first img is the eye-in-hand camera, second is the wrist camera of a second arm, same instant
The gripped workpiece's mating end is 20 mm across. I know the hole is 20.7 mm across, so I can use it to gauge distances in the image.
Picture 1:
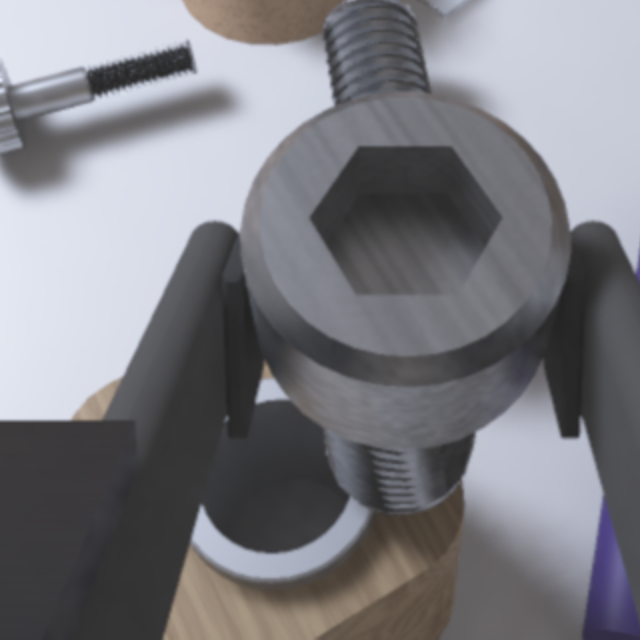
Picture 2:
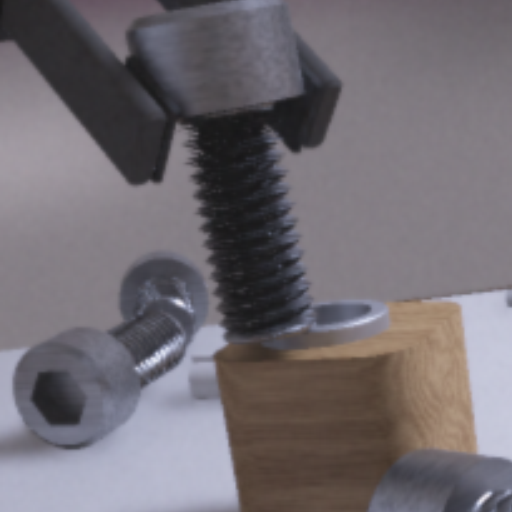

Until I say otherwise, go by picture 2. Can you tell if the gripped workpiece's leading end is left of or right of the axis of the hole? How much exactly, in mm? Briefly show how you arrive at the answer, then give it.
Tip at (270, 332), hole at (322, 314)
Gap along the axis ≈ 0.6 mm
Pushed straight in, it lands at (271, 335)
Its miss has a component of 54.1 px left
Scale that way ≈ 4.91 px/mm
Offset = 54.1 / 4.91 = 11.0 mm
Answer: left, 11.0 mm

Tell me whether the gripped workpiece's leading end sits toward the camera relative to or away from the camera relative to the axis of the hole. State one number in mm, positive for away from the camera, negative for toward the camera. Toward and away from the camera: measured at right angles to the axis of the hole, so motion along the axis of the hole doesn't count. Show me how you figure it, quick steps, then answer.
Picture 2: tip at (270, 332), hole at (322, 314)
Picture 1: tip at (398, 443), hole at (276, 473)
Let g be the gap along the axis, d the offset away from picture 2's camera, and s the offset to the right in picture 2
s ≈ -11.0 mm
In picture 2 it looks -2.0 mm out along the axis: 0.98 g + 0.21 d = -2.0
In picture 1 it looks 16.6 mm across the axis (right is positive): -0.78 d - 0.63 s = 16.6
Solving: g = 0.6 mm, d = -12.4 mm
Answer: -12.4

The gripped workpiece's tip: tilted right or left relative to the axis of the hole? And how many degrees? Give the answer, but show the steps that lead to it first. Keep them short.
Tip at (270, 332)
50 mm back along its center line: (218, 76)
If it were straight, that would be at (228, 75)
The difference has a component of 10.6 px left
At about 5.31 px/mm, that's 10.6 / 5.31 = 2.0 mm
Its rear end leans asin(2.0 / 50) = 2° that way, so its tip points right
Answer: right, 2°

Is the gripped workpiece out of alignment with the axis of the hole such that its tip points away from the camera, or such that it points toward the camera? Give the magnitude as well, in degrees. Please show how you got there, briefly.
If it were straight, the gripped workpiece would be seen about 78° from end-on
It's seen about 80° from end-on
Its rear end leans 80 - 78 = 2° away from the camera, so its tip points toward the camera
Answer: toward, 2°
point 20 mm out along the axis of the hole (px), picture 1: (263, 412)
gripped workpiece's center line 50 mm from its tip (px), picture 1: (404, 278)
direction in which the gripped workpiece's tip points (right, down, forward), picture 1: [-0.01, 0.58, 0.81]
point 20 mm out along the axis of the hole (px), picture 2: (308, 219)
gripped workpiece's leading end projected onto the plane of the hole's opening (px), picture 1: (398, 445)

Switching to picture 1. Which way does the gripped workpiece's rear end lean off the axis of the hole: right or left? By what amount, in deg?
0°
